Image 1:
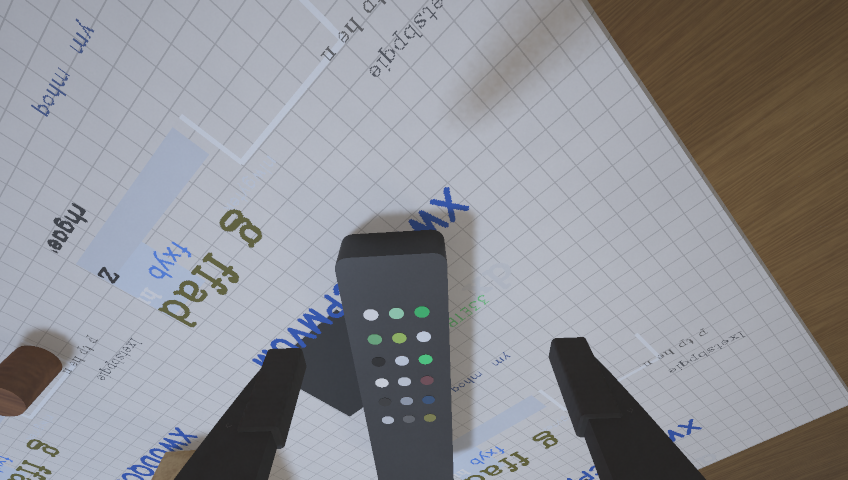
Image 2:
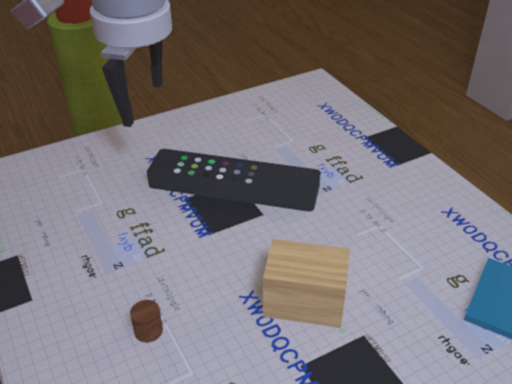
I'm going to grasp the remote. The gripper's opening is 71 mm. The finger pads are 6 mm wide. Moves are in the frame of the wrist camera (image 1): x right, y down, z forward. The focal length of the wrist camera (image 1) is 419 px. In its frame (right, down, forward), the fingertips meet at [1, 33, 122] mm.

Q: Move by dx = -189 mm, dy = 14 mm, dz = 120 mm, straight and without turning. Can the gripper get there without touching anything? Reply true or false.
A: false

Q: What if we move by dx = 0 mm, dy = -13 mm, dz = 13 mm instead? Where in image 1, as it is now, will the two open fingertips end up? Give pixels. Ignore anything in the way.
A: [316, 305] and [536, 297]

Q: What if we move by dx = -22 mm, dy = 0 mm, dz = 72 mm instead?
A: [302, 313] and [455, 307]

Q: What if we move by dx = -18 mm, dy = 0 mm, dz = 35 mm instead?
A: [282, 331] and [472, 323]

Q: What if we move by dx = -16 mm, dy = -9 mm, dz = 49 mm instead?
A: [299, 302] and [474, 295]

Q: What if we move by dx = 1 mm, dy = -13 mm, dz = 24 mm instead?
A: [327, 300] and [531, 292]

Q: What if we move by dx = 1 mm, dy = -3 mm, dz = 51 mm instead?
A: [342, 314] and [514, 308]

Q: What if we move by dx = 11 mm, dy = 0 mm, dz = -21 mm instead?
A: [327, 382] and [623, 370]
